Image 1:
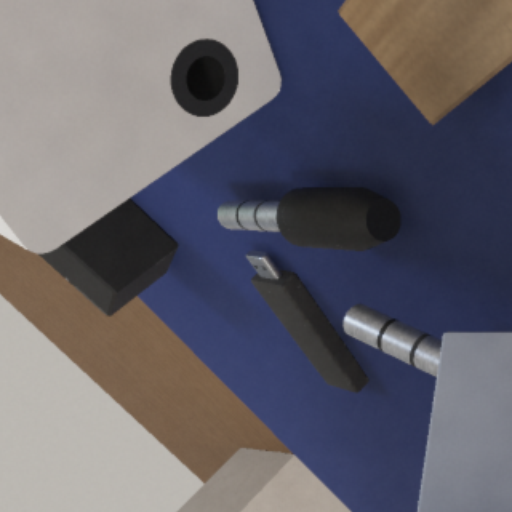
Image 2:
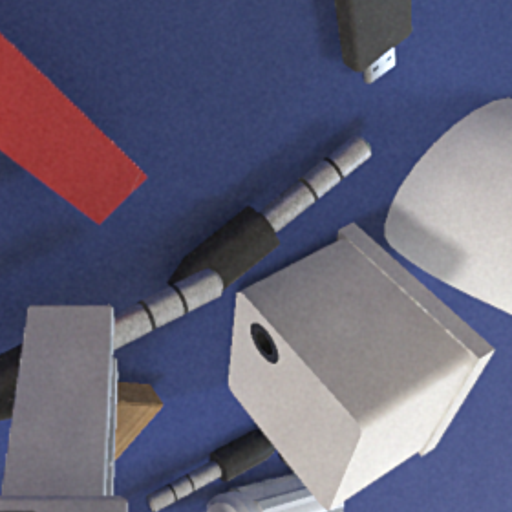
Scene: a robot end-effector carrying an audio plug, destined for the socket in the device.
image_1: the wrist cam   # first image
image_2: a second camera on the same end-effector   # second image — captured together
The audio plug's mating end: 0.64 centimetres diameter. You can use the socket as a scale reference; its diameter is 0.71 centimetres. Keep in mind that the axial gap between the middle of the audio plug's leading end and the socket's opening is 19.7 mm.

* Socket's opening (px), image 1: (205, 78)
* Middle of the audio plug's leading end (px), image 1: (351, 317)
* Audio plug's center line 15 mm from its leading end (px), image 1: (414, 346)
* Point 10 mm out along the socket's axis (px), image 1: (250, 95)
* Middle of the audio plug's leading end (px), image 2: (216, 280)
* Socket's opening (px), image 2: (264, 343)
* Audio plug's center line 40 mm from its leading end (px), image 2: (41, 368)
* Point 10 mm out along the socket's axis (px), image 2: (233, 360)
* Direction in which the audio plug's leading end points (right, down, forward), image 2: [0.86, -0.42, 0.28]
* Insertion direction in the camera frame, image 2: [0.85, -0.42, 0.31]
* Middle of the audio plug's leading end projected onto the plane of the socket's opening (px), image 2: (292, 241)
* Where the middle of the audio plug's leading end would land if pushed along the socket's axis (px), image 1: (277, 280)
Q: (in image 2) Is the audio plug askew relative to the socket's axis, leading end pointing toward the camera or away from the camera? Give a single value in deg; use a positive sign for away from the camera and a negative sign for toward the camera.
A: -1
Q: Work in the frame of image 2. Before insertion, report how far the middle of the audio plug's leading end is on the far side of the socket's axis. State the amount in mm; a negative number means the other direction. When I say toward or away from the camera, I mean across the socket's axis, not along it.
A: -39.5
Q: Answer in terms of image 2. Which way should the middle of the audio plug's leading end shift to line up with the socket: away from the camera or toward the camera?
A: Away
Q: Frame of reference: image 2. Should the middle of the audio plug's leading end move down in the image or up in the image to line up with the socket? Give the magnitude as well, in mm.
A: Down, 18.0 mm
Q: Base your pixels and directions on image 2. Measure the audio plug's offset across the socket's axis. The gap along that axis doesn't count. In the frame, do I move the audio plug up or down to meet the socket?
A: down
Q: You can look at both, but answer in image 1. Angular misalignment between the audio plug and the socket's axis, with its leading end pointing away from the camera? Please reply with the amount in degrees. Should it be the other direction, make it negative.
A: 0
